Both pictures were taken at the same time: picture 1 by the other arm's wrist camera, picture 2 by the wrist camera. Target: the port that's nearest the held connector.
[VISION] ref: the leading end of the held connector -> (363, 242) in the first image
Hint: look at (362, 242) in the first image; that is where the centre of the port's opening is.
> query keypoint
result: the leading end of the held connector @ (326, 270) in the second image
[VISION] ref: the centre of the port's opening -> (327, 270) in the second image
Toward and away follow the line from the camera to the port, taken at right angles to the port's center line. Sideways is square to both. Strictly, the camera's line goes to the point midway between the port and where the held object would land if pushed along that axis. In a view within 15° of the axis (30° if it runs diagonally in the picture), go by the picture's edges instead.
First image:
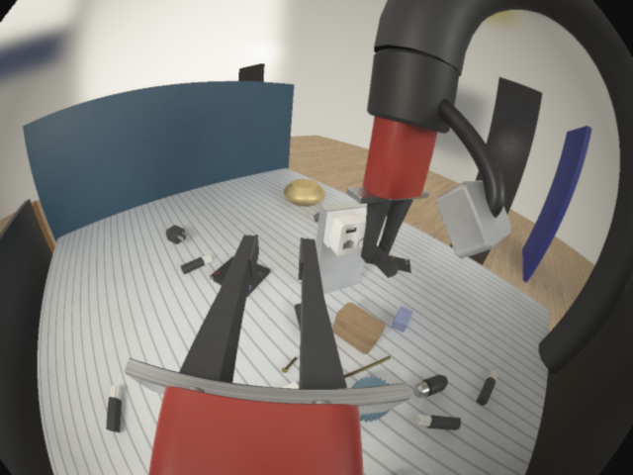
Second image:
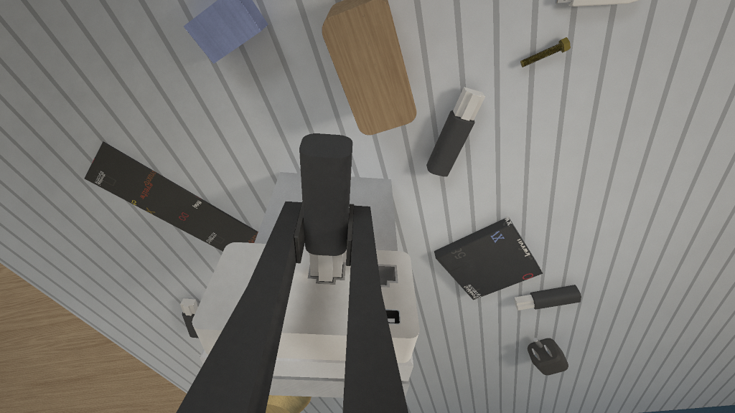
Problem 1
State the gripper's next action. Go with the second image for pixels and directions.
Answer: It's lined up and straight, so guide it straight in.
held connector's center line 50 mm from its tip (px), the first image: (390, 269)
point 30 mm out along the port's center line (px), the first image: (378, 257)
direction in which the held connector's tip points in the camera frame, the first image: [-0.40, -0.54, 0.74]
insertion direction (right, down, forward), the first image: [-0.40, -0.54, 0.74]
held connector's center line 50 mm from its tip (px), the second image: (326, 157)
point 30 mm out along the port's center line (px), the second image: (327, 210)
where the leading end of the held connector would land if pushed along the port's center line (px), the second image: (326, 270)
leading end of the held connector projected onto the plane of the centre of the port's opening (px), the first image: (363, 242)
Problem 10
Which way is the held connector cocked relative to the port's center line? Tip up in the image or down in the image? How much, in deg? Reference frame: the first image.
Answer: 0°
